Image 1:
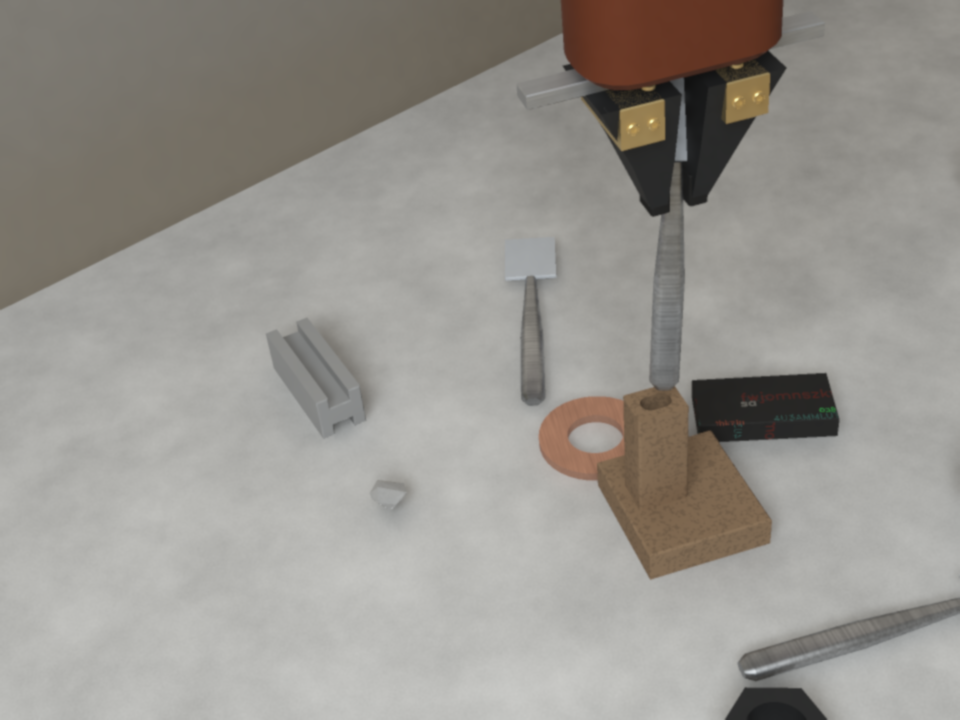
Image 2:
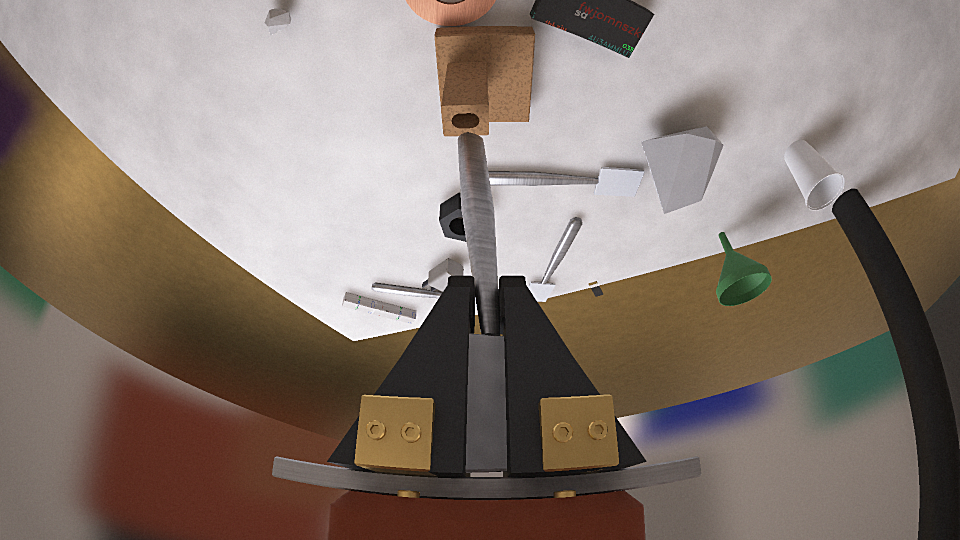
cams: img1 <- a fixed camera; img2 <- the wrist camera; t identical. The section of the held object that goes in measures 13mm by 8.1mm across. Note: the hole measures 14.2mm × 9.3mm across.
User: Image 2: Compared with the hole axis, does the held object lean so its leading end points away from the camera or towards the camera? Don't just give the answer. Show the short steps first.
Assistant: If it were straight, the held object would be seen about 35° from end-on
It's seen about 31° from end-on
Its back end leans 35 - 31 = 4° towards the camera, so its leading end points away from the camera
Answer: Away

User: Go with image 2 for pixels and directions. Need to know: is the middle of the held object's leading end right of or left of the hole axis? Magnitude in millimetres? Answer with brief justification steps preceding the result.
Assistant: Leading end at [470, 136], hole at [465, 120]
Gap along the axis ≈ 10.3 mm
Pushed straight in, it lands at [470, 125]
Its miss has a component of 5.0 px right
Scale that way ≈ 1.95 px/mm
Offset = 5.0 / 1.95 = 2.6 mm
Answer: 2.6 mm right

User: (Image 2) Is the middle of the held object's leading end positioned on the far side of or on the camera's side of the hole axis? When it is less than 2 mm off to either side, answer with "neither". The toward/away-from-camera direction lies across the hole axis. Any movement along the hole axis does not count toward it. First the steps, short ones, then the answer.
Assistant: Image 2: leading end at [470, 136], hole at [465, 120]
Image 1: leading end at [663, 387], hole at [655, 401]
Let g be the gap along the axis, d the offset away from image 2's camera, and s the offset to the right in image 2
s ≈ 2.6 mm
In image 2 it looks 8.0 mm out along the axis: 0.53 g + 0.85 d - 0.01 s = 8.0
In image 1 it looks 6.4 mm out along the axis: 0.75 g - 0.63 d + 0.22 s = 6.4
Solving: g = 10.3 mm, d = 3.0 mm
Answer: Far side

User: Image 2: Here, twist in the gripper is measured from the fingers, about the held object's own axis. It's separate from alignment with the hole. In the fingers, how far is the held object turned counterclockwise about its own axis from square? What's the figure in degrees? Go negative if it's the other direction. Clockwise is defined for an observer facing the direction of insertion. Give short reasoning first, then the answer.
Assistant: Across its leading end, its midline runs from [462, 135] to [477, 138]
Square in the fingers, that would run from [462, 137] to [477, 136]
So it's rolled about 19° clockwise
Answer: -19

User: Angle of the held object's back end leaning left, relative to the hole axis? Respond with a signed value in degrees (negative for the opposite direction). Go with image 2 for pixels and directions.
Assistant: -4

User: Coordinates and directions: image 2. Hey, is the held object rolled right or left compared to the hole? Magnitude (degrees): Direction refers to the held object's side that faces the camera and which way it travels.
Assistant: 19° right

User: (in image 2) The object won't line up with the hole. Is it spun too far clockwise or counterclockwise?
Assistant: It's spun 19° too far clockwise.
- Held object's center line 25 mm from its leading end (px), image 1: [666, 340]
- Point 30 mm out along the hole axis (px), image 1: [655, 349]
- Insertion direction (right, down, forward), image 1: [0.09, 0.77, 0.64]
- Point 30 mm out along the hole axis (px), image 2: [464, 155]
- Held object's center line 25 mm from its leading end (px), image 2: [473, 165]
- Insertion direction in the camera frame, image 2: [-0.01, -0.82, 0.58]
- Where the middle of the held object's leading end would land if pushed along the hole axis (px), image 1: [663, 404]

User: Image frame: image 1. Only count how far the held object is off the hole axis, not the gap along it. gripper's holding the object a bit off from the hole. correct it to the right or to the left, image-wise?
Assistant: to the left

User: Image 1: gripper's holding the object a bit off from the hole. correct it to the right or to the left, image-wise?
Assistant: to the left
